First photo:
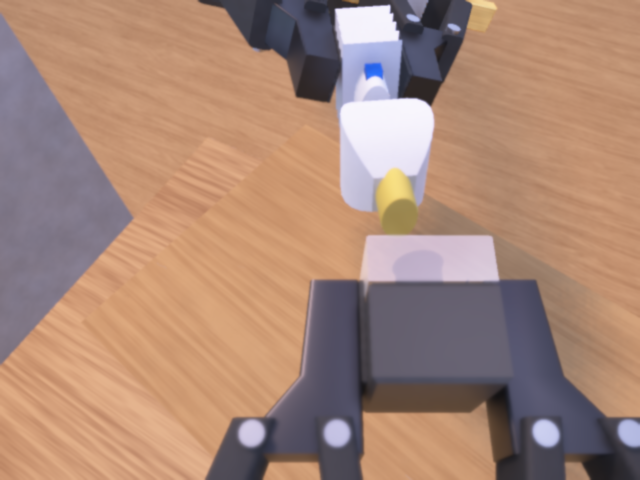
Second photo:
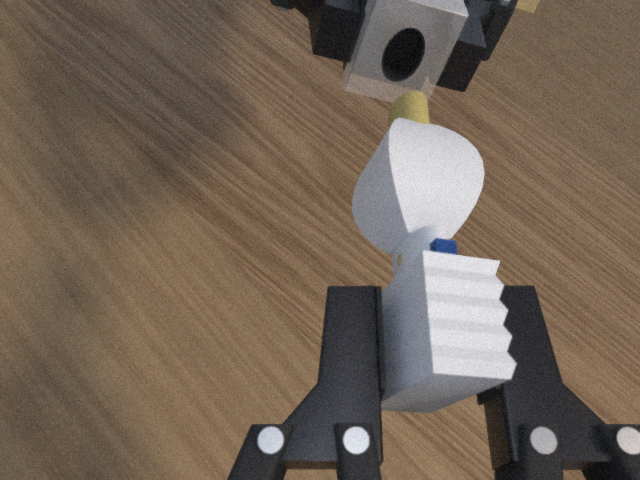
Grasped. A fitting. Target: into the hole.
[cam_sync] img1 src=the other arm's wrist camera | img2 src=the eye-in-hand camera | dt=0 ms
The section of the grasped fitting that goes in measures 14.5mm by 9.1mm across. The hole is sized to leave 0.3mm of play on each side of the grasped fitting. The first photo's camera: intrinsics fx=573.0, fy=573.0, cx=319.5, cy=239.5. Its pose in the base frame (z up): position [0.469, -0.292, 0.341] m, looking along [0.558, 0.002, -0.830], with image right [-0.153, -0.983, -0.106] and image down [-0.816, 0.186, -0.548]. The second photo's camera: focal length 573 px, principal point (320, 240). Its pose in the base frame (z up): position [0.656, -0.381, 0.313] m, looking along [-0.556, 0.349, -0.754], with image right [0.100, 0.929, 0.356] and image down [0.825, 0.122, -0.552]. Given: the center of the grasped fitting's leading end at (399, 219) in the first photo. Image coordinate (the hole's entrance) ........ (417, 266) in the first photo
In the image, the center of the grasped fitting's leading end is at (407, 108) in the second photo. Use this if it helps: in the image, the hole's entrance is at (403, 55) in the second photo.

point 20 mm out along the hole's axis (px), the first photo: (411, 188)
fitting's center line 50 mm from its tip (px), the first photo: (370, 99)
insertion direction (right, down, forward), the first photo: [0.00, 0.89, -0.45]
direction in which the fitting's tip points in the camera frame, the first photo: [0.08, 0.74, -0.67]
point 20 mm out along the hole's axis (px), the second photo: (409, 96)
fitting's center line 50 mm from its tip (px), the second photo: (422, 285)
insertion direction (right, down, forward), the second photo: [0.01, -0.73, 0.69]
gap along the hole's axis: 15.3 mm
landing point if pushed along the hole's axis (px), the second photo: (402, 77)
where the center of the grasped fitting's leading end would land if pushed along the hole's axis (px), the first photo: (404, 277)

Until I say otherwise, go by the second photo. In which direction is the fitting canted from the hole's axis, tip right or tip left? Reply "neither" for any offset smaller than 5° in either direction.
neither

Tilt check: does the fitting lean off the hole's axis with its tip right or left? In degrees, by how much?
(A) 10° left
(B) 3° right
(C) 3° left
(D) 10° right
B

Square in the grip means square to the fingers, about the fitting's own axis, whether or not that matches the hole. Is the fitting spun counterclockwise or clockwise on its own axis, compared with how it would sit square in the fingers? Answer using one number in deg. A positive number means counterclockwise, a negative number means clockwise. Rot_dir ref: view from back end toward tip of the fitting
-17

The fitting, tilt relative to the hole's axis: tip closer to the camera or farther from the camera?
closer

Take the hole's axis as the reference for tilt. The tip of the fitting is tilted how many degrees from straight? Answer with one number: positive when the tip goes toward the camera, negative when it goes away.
+16°

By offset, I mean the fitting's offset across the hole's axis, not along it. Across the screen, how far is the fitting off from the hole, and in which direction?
1.2 mm to the left

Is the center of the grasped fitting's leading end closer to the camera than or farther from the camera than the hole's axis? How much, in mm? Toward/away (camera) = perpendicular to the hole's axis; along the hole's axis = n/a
farther, 6.5 mm

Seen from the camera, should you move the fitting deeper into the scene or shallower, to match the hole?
Shallower
